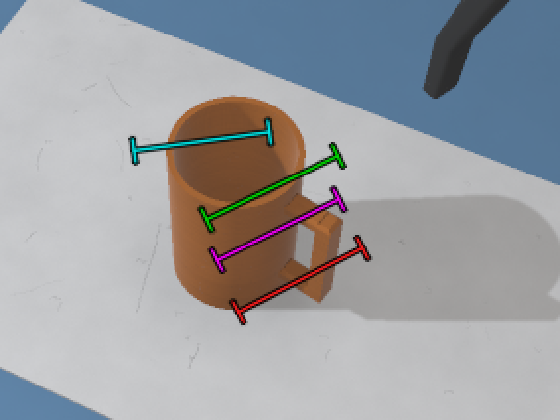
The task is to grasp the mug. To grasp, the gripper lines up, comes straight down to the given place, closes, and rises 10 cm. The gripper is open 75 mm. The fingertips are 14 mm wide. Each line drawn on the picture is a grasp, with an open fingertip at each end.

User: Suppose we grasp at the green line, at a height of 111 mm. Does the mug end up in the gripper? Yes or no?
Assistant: No
